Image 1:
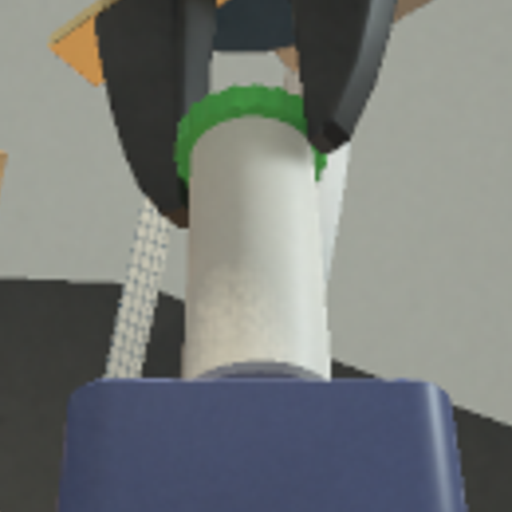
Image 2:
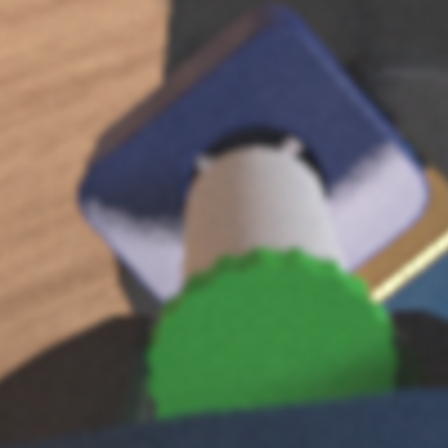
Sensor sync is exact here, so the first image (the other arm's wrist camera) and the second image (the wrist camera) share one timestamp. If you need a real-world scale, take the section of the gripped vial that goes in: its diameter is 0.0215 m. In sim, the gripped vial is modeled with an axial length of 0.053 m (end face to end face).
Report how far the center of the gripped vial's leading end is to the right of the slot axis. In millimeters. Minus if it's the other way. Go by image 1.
-0.1

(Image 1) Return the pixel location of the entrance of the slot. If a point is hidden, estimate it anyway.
(259, 454)

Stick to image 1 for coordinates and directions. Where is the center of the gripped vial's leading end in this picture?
(257, 404)

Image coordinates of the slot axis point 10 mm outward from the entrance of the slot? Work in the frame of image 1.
(258, 391)

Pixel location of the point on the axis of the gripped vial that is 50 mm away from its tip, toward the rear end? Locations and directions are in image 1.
(251, 152)

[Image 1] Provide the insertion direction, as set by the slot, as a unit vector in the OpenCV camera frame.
[0.00, 0.73, -0.69]

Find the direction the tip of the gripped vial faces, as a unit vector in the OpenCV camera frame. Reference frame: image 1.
[0.00, 0.73, -0.69]

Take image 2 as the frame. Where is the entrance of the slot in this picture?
(254, 194)

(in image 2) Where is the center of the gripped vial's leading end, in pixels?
(255, 212)

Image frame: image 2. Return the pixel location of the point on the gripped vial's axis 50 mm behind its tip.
(272, 362)

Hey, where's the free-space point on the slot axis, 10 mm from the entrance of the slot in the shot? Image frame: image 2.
(256, 215)

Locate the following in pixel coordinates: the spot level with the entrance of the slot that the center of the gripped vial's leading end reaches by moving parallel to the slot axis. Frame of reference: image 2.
(254, 196)

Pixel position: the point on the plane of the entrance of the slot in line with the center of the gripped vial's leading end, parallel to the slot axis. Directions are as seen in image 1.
(258, 453)
